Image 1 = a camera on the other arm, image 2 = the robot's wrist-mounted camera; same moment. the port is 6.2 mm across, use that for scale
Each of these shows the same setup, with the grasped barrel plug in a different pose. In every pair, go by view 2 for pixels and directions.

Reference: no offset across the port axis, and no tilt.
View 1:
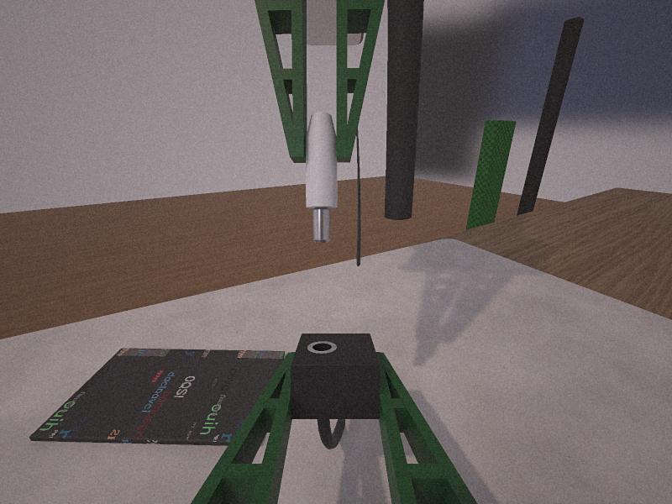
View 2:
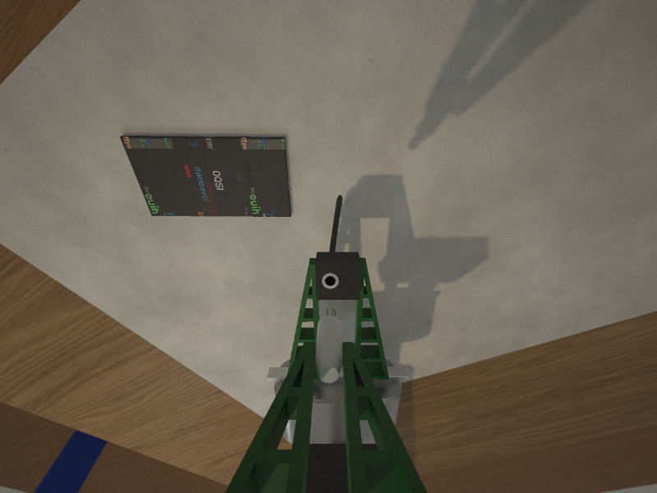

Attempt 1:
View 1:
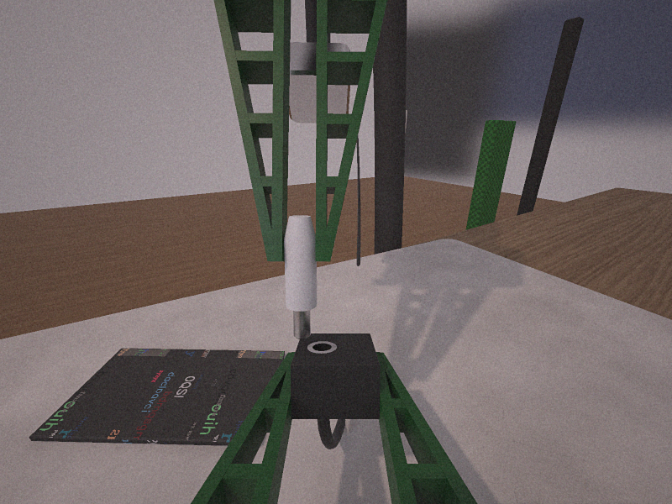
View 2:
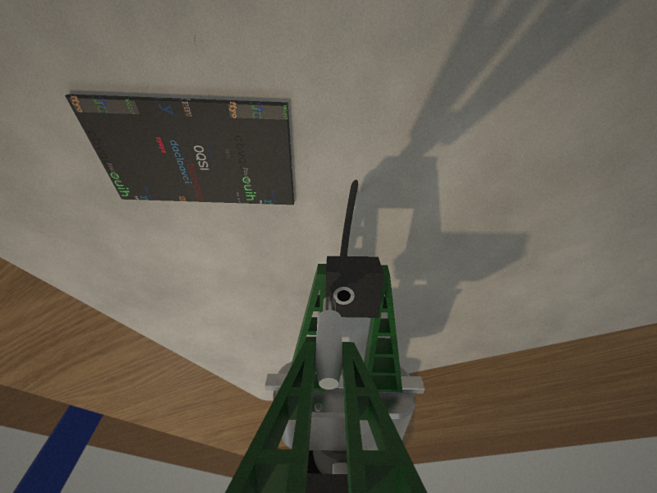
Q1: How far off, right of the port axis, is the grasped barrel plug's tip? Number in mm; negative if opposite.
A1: -6.4

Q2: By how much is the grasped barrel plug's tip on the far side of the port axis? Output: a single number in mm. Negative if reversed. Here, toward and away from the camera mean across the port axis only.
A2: -0.3

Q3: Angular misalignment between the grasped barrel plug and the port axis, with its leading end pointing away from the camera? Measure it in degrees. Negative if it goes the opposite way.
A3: -8

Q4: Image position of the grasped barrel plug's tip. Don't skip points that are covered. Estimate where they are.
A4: [329, 299]

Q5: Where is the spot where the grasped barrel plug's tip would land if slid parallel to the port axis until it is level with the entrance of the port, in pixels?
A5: [329, 295]

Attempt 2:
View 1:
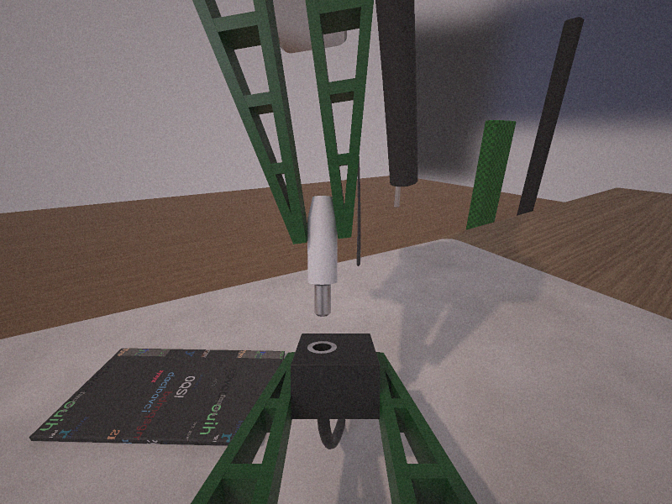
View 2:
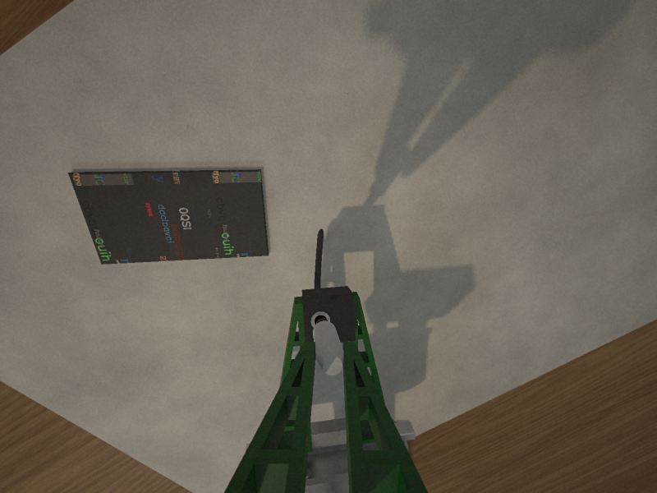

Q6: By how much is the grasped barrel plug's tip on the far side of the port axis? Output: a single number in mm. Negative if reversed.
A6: -2.7

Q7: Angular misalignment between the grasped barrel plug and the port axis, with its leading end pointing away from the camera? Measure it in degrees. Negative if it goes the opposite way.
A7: 1

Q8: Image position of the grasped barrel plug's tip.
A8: [322, 323]

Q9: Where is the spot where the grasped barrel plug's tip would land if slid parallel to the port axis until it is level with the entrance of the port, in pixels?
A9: [320, 315]

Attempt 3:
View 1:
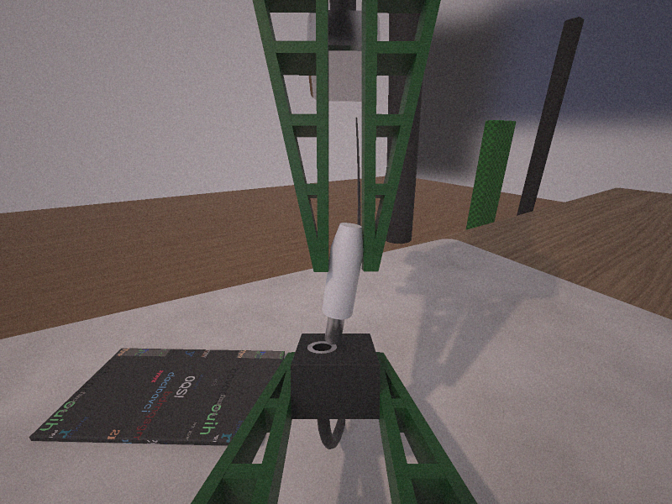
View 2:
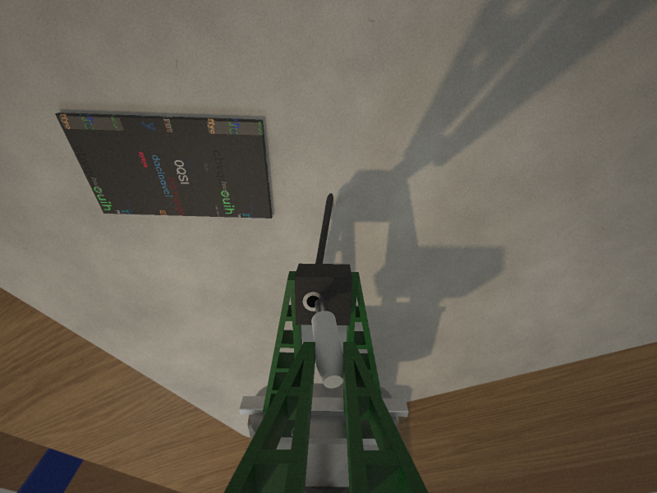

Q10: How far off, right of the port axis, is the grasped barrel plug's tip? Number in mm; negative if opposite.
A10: 3.3

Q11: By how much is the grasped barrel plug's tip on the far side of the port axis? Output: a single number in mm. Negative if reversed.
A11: -1.0

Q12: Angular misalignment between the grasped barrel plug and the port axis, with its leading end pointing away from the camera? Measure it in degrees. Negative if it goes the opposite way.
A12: -11

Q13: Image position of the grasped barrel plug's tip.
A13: [320, 302]

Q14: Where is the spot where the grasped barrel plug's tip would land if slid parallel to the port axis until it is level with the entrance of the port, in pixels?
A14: [320, 300]

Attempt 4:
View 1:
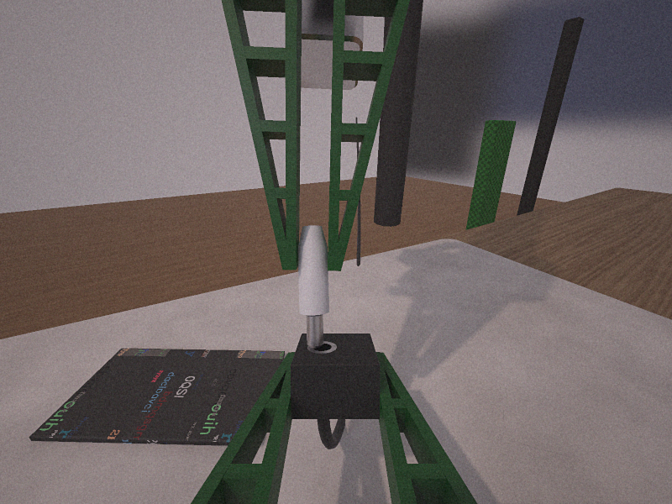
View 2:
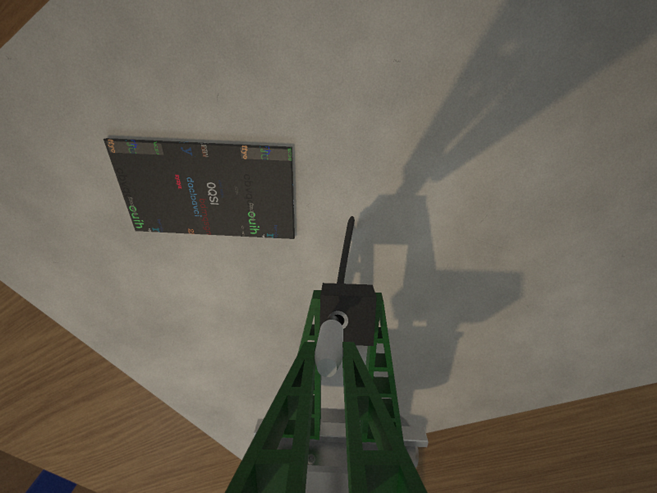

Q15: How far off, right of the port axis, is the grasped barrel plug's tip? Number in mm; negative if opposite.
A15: -2.2

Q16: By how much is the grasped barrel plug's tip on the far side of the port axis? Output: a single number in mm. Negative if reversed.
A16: 0.0

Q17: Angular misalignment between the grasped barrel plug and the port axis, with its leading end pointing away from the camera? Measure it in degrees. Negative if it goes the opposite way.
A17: 5

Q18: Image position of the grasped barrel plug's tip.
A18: [333, 320]

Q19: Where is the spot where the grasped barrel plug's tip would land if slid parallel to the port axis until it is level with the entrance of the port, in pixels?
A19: [333, 320]

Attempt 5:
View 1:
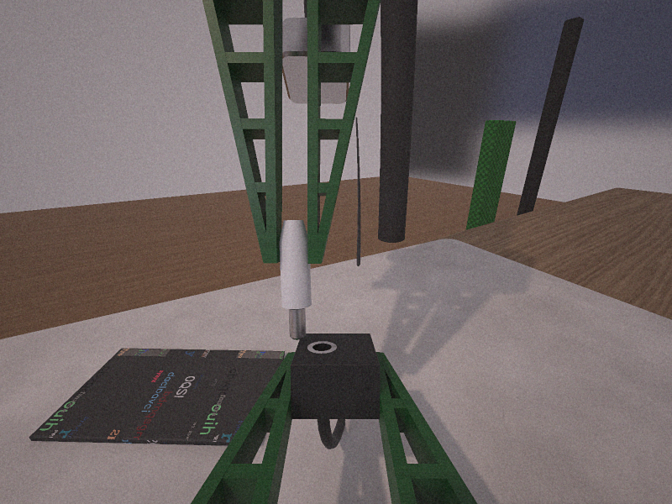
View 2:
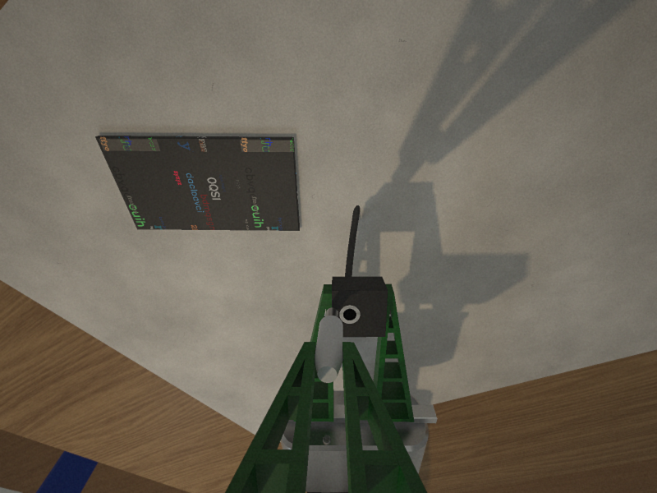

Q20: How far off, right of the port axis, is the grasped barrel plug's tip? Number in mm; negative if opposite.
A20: -8.0

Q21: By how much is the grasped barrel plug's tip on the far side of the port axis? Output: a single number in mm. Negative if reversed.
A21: -2.8

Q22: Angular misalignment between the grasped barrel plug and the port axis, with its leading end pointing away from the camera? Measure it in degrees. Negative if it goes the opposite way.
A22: 0

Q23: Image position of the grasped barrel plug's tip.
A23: [332, 312]

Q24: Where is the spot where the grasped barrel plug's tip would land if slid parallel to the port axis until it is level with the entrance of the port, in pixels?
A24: [332, 309]
